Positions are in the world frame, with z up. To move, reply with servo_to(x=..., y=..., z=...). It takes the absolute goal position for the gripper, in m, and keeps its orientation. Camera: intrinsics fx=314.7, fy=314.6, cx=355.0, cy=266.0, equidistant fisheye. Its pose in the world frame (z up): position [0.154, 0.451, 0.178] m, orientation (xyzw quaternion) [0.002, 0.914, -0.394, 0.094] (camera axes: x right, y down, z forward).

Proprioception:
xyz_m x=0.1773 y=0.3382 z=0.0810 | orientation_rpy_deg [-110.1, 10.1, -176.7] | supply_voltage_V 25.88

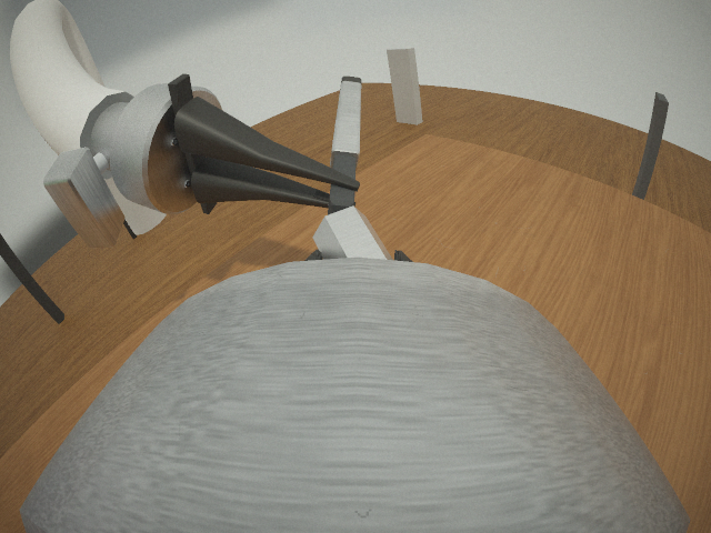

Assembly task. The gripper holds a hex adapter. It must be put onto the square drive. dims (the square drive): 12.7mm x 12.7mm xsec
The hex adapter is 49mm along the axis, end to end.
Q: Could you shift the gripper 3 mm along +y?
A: servo_to(x=0.1773, y=0.3412, z=0.0810)
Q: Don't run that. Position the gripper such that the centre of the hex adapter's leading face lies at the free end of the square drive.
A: servo_to(x=0.1774, y=0.3287, z=0.0834)
